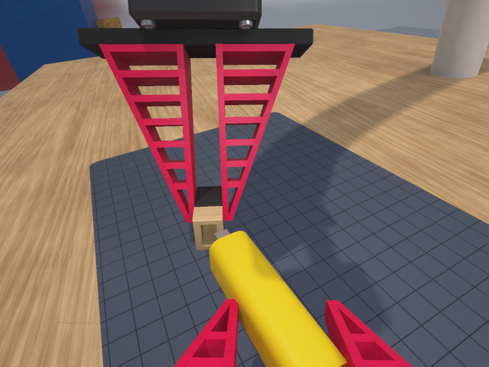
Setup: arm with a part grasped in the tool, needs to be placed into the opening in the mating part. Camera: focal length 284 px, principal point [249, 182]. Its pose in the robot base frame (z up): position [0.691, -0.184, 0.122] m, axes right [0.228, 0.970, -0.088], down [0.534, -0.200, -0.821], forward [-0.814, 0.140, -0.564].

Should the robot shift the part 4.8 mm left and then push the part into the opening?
Not yet. Swing the part's tail end 25.7 degrees left, pivoting on its tip. Then make that move, and guide it straight in.
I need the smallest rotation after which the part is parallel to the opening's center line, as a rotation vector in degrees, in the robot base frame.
[-1, -3, -26]
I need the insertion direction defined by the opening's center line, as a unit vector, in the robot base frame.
[-0.99, 0.15, 0.01]
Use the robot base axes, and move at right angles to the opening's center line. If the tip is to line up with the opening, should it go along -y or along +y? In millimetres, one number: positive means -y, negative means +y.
4.7
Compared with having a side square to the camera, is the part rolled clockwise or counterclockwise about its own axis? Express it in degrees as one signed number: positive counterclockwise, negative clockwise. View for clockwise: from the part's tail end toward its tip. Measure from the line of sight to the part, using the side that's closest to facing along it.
-20.3
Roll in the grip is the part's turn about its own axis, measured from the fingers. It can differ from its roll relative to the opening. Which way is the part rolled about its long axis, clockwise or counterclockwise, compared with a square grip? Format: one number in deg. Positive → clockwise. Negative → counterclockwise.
0.2
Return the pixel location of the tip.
[220, 240]
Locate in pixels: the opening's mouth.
[208, 235]
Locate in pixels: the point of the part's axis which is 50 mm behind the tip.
[298, 355]
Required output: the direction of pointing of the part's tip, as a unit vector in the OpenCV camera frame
[-0.50, -0.50, 0.70]
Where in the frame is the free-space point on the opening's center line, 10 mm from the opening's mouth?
[207, 254]
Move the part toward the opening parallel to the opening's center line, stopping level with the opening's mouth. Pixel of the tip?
[220, 235]
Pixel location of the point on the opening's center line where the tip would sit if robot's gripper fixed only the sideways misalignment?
[208, 240]
